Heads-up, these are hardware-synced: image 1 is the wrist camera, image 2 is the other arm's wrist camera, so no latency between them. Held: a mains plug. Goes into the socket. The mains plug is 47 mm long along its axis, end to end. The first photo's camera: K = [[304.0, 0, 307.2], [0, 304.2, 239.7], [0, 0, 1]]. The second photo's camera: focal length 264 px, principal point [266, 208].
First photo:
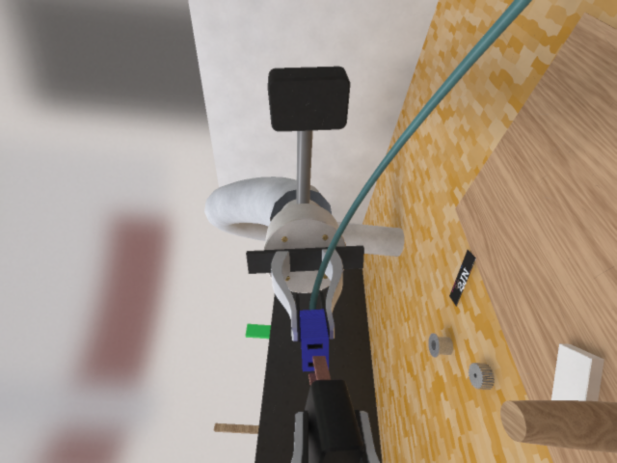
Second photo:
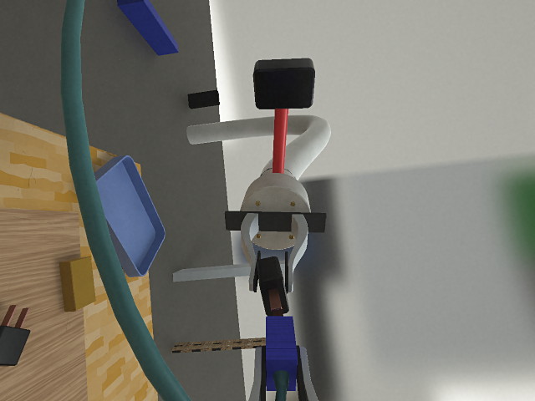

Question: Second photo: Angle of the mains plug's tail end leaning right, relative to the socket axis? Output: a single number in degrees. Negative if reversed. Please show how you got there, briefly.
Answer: Tip at [278, 318]
30 mm back along its center line: [272, 287]
If it were straight, that would be at [276, 284]
The difference has a component of 4.0 px left
At about 1.45 px/mm, that's 4.0 / 1.45 = 2.8 mm
Its tail end leans asin(2.8 / 30) = 5° that way, so its tip points right
=> -5
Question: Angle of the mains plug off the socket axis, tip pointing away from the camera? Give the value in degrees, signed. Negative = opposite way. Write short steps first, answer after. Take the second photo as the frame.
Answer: Tip at [278, 318]
30 mm back along its center line: [272, 287]
If it were straight, that would be at [276, 284]
The difference has a component of 2.9 px away from the camera
At about 1.17 px/mm, that's 2.9 / 1.17 = 2.5 mm
Its tail end leans asin(2.5 / 30) = 5° that way, so its tip points toward the camera
=> -5
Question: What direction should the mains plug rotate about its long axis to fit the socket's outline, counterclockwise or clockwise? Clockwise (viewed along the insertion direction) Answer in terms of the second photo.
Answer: counterclockwise
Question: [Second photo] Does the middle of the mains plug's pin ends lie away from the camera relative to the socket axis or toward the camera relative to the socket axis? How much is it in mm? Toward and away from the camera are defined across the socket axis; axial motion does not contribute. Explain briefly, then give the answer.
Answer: The second photo: tip at [278, 318], socket at [279, 331]
The first photo: tip at [316, 365], socket at [315, 355]
Let g be the gap along the axis, d the offset away from the second photo's camera, and s the offset to the right in the second photo
s ≈ 0.0 mm
In the second photo it looks 7.1 mm out along the axis: 0.74 g - 0.67 d = 7.1
In the first photo it looks 4.6 mm out along the axis: 0.71 g + 0.7 d - 0.08 s = 4.6
Solving: g = 8.1 mm, d = -1.6 mm
=> toward, 1.6 mm
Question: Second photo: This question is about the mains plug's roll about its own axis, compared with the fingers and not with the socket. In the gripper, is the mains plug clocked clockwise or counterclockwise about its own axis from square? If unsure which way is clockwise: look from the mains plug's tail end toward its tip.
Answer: clockwise
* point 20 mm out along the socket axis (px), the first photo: [318, 387]
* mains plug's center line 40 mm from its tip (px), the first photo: [333, 449]
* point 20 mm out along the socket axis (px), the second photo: [277, 305]
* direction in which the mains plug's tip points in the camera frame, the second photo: [0.09, 0.30, -0.95]
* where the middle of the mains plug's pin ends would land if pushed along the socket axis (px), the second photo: [279, 329]
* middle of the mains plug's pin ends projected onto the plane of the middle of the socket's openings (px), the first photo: [315, 353]
